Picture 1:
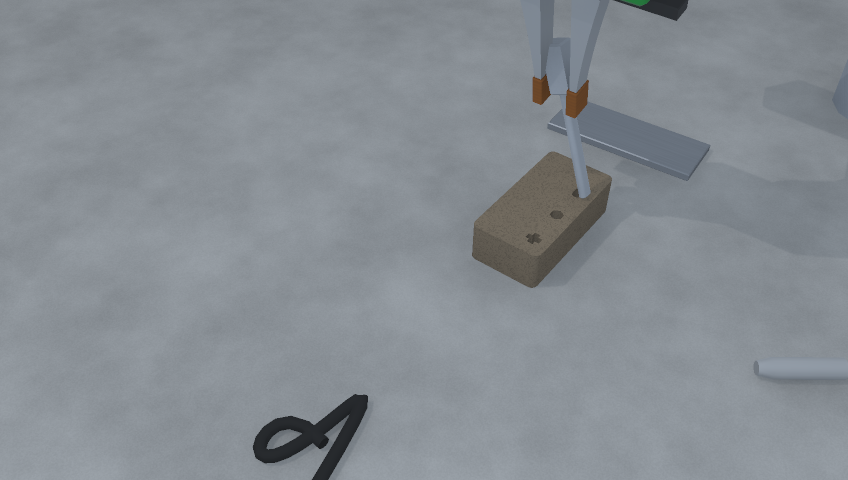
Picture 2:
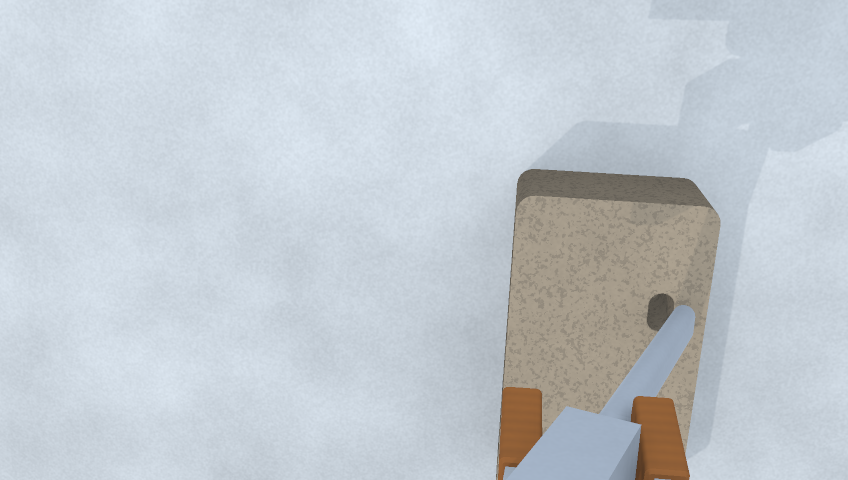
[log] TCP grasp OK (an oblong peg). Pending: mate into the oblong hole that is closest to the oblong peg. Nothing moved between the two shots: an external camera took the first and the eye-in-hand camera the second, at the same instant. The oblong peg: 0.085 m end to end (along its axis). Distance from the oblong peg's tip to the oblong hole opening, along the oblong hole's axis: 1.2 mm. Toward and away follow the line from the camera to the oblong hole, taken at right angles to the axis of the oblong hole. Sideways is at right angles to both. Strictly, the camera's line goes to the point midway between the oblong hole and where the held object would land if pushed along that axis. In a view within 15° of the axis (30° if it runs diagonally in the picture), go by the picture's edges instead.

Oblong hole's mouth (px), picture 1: (578, 192)
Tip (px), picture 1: (585, 195)
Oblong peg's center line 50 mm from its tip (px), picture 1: (568, 107)
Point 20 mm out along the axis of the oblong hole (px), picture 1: (583, 163)
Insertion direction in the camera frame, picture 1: [0.00, 0.72, 0.69]
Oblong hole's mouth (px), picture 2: (660, 312)
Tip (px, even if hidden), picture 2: (683, 322)
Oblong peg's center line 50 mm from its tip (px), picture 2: (617, 422)
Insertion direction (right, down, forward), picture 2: [0.11, -0.31, 0.94]
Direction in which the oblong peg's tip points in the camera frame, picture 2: [0.46, -0.22, 0.86]
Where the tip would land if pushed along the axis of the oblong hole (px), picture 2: (682, 319)
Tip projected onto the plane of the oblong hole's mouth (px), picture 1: (584, 197)
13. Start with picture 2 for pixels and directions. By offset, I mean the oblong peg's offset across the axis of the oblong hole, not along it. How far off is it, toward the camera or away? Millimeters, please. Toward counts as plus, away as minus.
-3 mm
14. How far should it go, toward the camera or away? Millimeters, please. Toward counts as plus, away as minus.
+3 mm
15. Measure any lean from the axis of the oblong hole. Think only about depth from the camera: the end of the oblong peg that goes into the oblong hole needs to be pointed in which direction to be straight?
Toward the camera
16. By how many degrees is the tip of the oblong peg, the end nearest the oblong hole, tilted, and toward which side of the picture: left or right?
17° to the right
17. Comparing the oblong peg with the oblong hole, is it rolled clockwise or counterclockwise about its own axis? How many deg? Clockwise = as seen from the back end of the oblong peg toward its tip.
Counterclockwise, 1°
